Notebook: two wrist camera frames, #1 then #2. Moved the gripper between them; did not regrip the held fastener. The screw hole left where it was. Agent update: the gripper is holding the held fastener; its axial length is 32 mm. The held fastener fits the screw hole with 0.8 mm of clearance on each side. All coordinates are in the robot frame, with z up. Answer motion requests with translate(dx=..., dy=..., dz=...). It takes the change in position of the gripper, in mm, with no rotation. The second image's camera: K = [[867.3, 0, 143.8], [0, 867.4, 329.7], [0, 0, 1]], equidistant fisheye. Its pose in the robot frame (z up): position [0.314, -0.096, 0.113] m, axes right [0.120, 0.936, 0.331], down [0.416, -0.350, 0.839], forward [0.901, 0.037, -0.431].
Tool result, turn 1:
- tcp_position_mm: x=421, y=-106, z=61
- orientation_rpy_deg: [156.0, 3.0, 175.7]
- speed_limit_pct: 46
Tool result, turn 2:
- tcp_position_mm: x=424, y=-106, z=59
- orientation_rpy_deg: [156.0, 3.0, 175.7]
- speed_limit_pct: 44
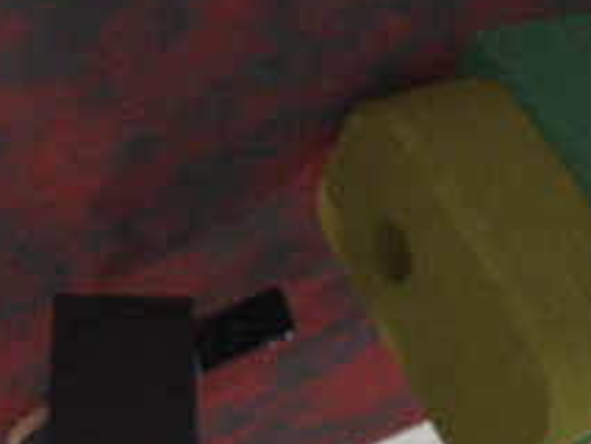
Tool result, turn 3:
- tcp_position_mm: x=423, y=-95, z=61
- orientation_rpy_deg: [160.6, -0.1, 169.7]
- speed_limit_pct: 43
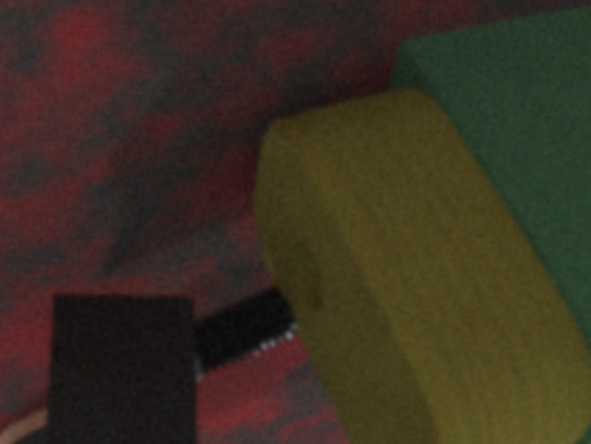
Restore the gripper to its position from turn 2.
translate(dx=1, dy=-11, dz=-2)

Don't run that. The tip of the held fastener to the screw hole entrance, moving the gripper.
translate(dx=-12, dy=2, dz=2)

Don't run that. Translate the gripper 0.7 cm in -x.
translate(dx=-7, dy=0, dz=0)
